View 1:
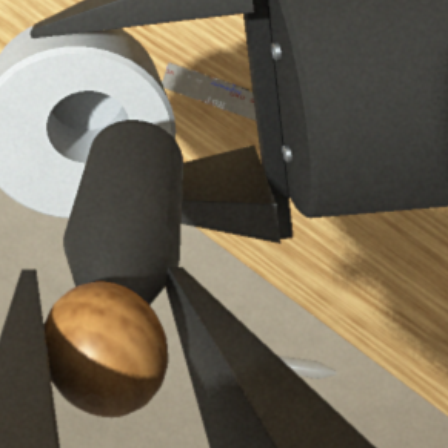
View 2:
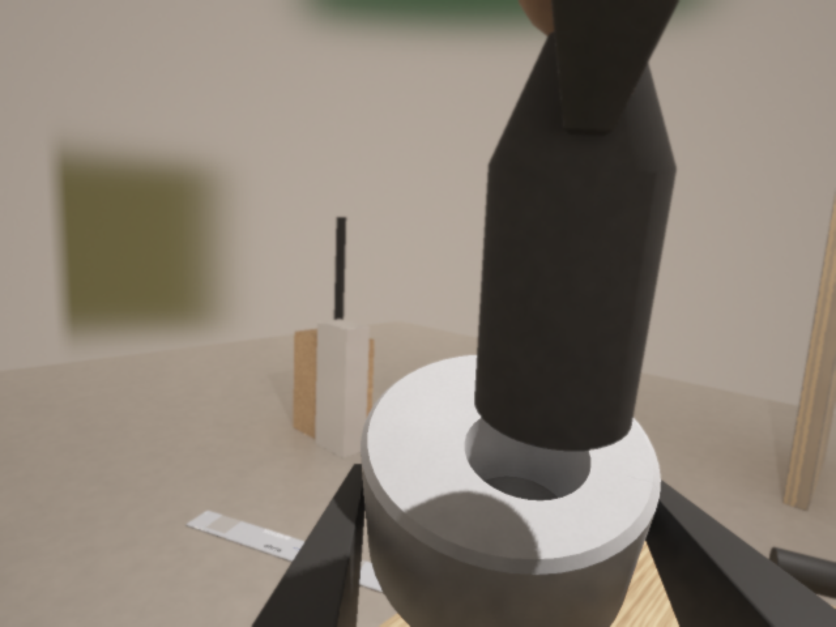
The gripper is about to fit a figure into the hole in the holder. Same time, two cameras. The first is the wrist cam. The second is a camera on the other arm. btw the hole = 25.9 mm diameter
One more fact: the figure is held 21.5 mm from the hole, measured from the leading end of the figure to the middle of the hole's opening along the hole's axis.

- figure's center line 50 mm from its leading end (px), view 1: (113, 287)
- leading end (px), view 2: (549, 409)
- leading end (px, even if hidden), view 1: (135, 158)
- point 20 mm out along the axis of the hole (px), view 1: (90, 161)
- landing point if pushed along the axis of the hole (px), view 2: (535, 497)
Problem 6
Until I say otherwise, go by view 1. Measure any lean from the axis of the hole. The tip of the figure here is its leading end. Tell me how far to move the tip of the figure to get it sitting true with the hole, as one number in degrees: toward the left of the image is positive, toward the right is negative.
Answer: 11°
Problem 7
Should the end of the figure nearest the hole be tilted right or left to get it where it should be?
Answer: left
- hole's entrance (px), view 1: (87, 128)
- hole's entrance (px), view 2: (526, 449)
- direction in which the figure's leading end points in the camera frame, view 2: [-0.01, 0.95, 0.32]
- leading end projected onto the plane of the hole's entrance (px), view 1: (127, 122)
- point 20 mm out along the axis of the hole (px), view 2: (537, 372)
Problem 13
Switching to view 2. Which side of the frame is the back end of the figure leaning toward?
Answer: Left
